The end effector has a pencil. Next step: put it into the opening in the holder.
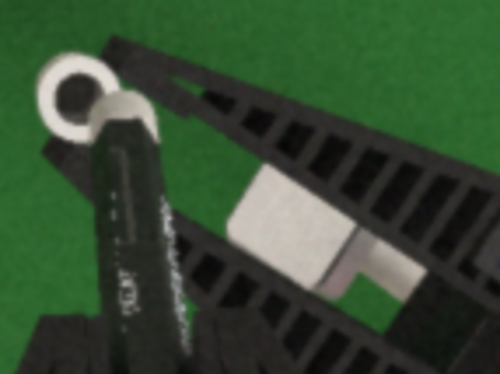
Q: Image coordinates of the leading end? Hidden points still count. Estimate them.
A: (121, 118)
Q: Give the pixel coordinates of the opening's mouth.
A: (79, 99)
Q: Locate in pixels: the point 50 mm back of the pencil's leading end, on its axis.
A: (143, 321)
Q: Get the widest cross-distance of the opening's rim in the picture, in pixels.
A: 54 px
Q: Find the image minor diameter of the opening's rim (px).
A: 52 px
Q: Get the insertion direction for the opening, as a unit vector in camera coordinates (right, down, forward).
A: [-0.07, -0.27, 0.96]
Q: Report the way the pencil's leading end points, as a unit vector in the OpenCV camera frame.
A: [-0.05, -0.61, 0.79]
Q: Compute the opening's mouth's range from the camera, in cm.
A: 24.1 cm
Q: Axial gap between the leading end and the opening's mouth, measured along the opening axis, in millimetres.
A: Can't tell exactly when looking along the axis: about 50 to 75 mm. A look from the side would settle it.
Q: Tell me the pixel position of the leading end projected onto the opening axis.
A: (98, 121)
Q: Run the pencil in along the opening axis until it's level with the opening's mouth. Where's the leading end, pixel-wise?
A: (96, 96)
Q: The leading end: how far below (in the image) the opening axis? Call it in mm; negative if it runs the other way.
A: 0
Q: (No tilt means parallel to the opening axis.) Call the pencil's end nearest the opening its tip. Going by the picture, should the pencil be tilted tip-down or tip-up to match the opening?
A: tip-down
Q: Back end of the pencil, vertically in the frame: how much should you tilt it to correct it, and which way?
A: 22°, up
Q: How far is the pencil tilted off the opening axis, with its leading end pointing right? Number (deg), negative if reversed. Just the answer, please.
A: +1
